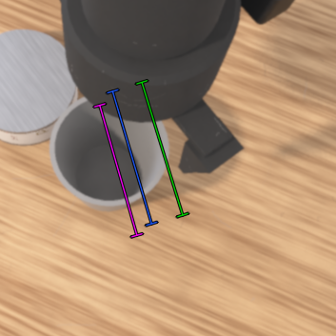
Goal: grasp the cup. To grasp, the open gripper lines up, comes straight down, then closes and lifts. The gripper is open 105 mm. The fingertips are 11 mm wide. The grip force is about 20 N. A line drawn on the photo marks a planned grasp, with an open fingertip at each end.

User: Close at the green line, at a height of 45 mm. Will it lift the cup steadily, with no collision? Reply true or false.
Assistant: false
